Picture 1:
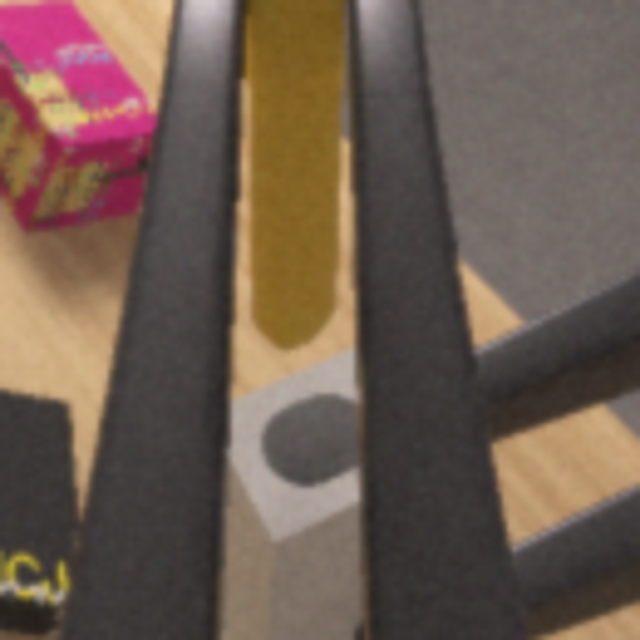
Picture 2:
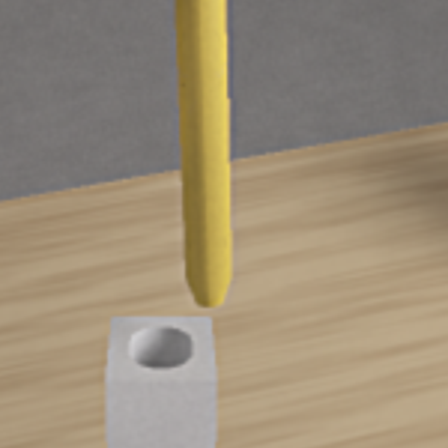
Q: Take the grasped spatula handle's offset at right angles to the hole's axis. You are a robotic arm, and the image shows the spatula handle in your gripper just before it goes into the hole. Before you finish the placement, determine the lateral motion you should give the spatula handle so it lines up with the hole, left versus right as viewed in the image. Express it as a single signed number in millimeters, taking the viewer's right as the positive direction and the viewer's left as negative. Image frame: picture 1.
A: +3.2 mm
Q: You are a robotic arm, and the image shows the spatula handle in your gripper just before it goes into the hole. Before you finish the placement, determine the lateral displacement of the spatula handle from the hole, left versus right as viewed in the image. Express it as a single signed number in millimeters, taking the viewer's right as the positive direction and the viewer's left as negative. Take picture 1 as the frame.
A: -3.2 mm
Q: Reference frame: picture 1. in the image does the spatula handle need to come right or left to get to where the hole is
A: right
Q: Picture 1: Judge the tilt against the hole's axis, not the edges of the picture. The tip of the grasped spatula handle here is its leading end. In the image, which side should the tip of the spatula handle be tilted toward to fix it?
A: Left
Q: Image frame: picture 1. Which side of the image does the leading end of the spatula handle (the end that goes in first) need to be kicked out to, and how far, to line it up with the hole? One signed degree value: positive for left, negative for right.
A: 2°
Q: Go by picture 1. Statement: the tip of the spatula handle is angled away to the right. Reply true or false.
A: true
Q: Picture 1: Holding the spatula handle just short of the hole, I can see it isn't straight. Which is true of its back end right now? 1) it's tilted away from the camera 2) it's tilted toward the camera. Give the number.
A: 2
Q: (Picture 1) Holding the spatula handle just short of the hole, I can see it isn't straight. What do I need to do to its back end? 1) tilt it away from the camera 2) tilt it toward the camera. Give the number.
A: 1
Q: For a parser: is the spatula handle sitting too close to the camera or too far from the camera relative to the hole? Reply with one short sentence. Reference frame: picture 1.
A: It is too far from the camera.
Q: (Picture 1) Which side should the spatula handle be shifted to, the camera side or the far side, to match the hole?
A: The camera side, 5.9 mm.
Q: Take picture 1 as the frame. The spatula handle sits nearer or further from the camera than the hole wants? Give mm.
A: Further, 5.9 mm.
